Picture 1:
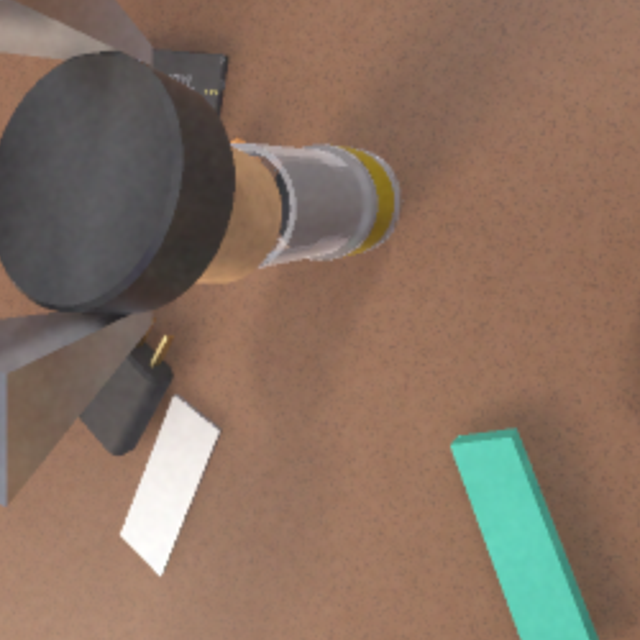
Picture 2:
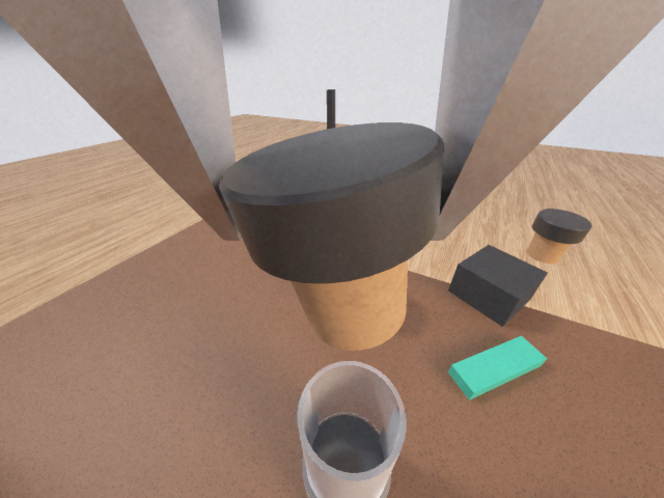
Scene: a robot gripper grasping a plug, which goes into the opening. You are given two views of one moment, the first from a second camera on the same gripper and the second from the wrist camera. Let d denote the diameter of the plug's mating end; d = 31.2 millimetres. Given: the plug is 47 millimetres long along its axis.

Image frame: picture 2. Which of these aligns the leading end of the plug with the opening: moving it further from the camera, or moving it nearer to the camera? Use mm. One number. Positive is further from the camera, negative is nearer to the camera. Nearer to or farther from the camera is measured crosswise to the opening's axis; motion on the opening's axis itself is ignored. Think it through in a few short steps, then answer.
Picture 2: leading end at x=355, y=306, opening at x=351, y=411
Picture 1: leading end at x=221, y=215, opening at x=238, y=206
Let g be the gap along the axis, d the offset away from picture 2's camera, and s the offset to the right in picture 2
s ≈ -1.3 mm
In picture 2 it looks 27.0 mm out along the axis: 0.38 g + 0.93 d + 0.02 s = 27.0
In picture 1 it looks 3.8 mm out along the axis: 0.53 g - 0.83 d + 0.17 s = 3.8
Solving: g = 32.4 mm, d = 15.8 mm
Final answer: -15.8
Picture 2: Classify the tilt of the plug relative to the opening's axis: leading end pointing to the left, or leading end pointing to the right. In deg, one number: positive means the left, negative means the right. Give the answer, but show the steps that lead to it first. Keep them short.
Leading end at x=355, y=306
30 mm back along its center line: x=339, y=221
If it were straight, that would be at x=362, y=220
The difference has a component of 22.4 px to the left
At about 4.24 px/mm, that's 22.4 / 4.24 = 5.3 mm
Its back end leans asin(5.3 / 30) = 10° that way, so its leading end points to the right
Final answer: -10
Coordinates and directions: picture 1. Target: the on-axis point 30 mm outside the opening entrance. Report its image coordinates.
x=172, y=209
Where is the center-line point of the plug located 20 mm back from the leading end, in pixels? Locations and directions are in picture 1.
x=167, y=201
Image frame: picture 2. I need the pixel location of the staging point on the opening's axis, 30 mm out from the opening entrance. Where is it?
x=355, y=360
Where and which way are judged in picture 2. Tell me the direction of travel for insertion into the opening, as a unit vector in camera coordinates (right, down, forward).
[0.00, 0.80, 0.59]
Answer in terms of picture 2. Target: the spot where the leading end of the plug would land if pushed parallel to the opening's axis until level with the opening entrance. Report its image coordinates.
x=351, y=365
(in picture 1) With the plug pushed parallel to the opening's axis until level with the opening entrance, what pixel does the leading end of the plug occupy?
x=289, y=211
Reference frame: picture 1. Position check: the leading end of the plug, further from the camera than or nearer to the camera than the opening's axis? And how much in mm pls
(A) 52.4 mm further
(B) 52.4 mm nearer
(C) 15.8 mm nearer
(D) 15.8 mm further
C
